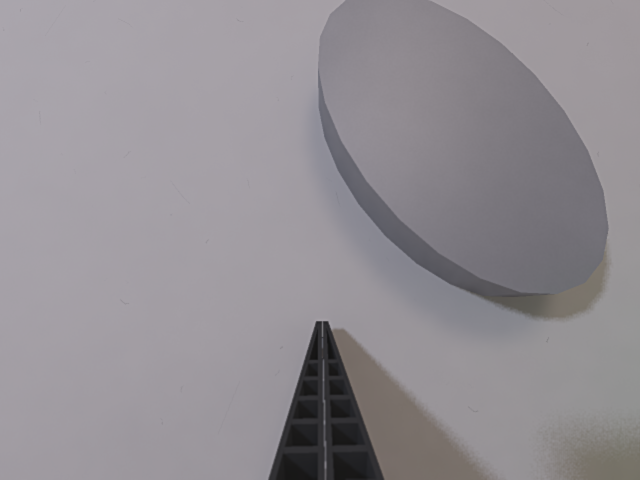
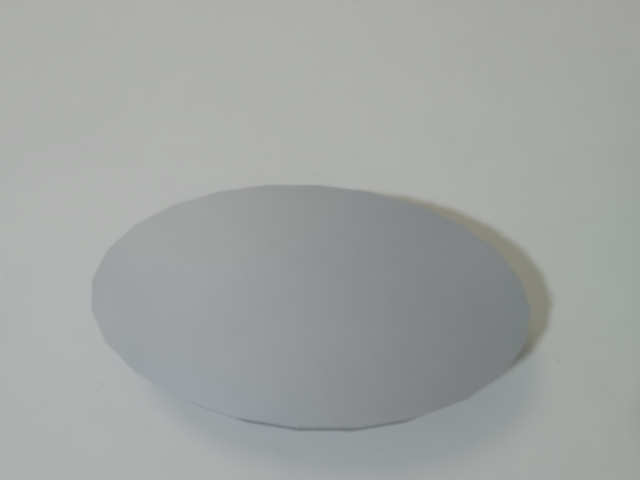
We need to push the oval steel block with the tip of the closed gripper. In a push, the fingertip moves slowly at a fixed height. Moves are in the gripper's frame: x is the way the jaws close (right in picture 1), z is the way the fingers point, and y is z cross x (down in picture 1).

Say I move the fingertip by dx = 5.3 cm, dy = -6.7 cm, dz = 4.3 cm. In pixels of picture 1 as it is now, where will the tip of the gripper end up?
(431, 159)

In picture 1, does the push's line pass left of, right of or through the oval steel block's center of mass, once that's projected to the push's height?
Through it

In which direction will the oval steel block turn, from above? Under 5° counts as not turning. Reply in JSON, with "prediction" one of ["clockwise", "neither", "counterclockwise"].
{"prediction": "neither"}
